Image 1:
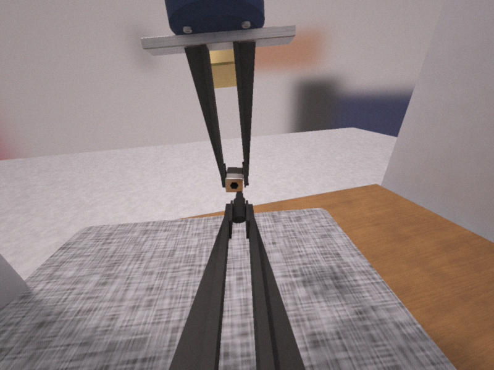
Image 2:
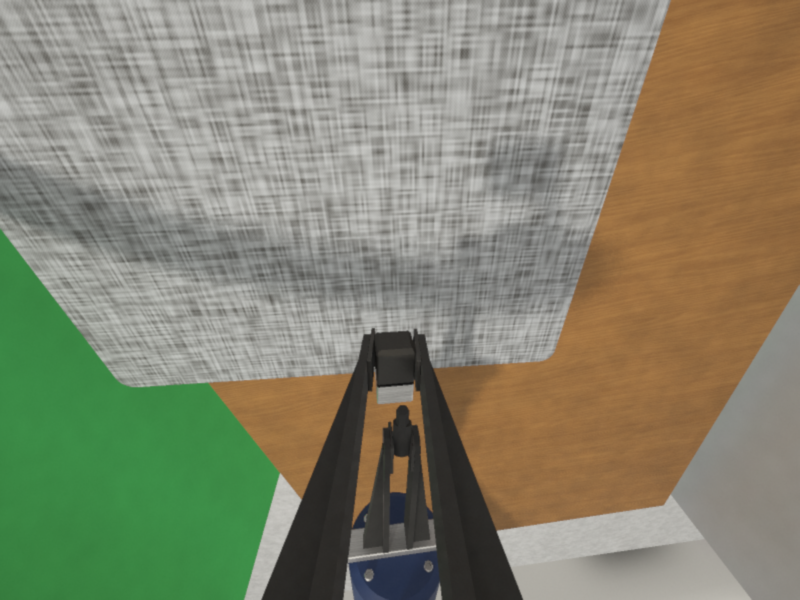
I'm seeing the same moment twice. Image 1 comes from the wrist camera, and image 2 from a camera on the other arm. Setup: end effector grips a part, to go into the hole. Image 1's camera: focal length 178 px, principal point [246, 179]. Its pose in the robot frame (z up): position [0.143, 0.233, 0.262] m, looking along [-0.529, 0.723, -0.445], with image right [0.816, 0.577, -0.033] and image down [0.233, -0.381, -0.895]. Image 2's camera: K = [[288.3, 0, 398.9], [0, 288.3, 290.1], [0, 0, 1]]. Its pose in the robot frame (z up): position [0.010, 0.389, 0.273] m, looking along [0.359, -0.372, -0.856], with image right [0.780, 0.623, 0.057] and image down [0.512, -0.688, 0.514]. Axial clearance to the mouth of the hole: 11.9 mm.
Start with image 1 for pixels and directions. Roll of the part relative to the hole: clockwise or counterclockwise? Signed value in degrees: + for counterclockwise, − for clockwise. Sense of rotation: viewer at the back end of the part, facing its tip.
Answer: +12
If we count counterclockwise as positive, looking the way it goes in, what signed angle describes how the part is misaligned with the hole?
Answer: 12°
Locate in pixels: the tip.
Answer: [239, 193]
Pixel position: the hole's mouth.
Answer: [234, 185]
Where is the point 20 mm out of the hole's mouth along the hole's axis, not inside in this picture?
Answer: [233, 199]
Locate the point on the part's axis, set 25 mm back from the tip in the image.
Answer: [239, 216]
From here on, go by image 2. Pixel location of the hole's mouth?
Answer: [393, 390]
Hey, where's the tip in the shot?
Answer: [402, 409]
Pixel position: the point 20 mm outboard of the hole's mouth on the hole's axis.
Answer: [392, 424]
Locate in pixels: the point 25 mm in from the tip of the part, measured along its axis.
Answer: [401, 447]
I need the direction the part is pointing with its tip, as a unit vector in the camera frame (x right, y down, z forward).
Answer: [0.03, -0.87, -0.49]
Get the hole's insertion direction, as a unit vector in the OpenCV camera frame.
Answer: [0.03, -0.87, -0.49]
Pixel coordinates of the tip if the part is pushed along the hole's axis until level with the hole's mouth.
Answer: [403, 388]
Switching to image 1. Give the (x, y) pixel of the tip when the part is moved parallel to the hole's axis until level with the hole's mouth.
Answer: [239, 186]
